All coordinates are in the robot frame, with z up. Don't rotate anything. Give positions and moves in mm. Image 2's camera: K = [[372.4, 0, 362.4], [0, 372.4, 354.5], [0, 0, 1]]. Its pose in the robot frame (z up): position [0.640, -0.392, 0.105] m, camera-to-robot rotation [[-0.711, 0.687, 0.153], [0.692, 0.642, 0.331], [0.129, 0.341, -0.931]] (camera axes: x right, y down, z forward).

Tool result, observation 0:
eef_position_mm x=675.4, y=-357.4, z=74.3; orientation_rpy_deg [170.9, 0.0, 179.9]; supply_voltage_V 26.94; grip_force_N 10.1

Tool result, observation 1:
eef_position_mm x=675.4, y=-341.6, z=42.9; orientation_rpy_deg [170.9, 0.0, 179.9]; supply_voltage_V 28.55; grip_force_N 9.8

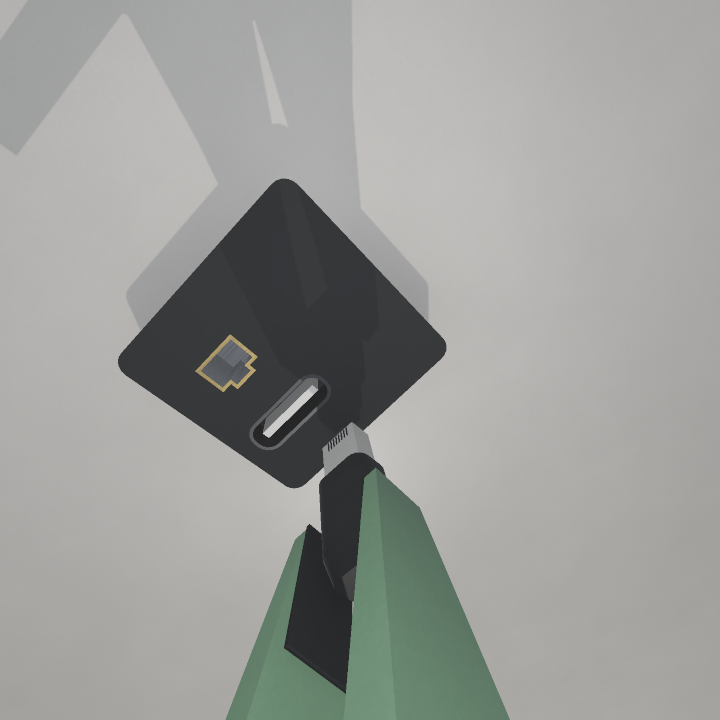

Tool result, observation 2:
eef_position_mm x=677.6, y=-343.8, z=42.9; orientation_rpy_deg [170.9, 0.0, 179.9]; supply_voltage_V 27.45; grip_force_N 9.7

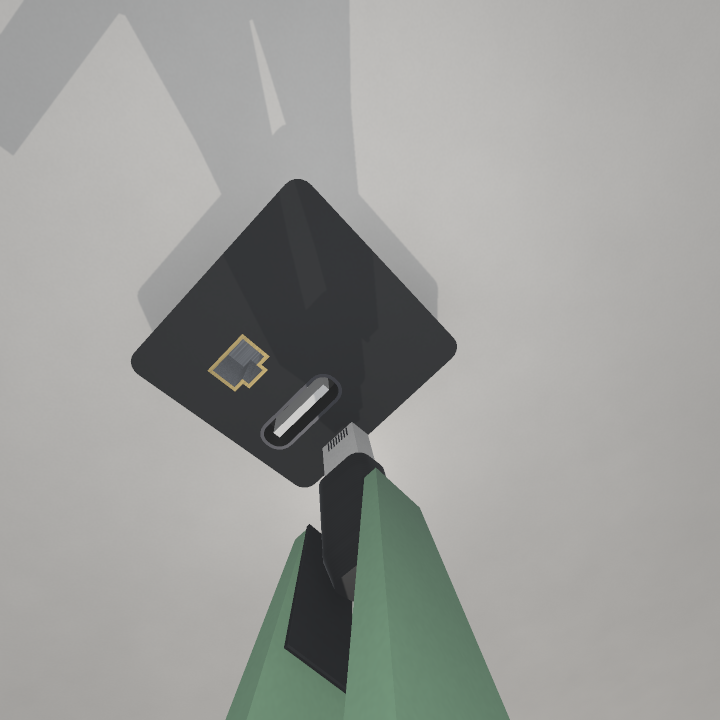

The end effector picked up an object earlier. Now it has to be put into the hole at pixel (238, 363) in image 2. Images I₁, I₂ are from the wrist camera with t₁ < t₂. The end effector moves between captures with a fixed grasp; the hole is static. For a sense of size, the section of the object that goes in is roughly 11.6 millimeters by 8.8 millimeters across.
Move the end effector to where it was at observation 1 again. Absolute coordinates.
x=675.4, y=-341.6, z=42.9

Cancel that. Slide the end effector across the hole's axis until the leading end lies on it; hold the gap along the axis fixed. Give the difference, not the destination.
x=4.4, y=-35.5, z=0.0

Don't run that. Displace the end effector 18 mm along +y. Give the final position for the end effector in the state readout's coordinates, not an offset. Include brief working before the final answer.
Now at x=677.6, y=-343.8, z=42.9
Move by x=0.0, y=18.0, z=0.0
x: 677.6 + 0.0 = 677.6
y: -343.8 + 18.0 = -325.8
z: 42.9 + 0.0 = 42.9
So: x=677.6, y=-325.8, z=42.9

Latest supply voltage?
27.45 V
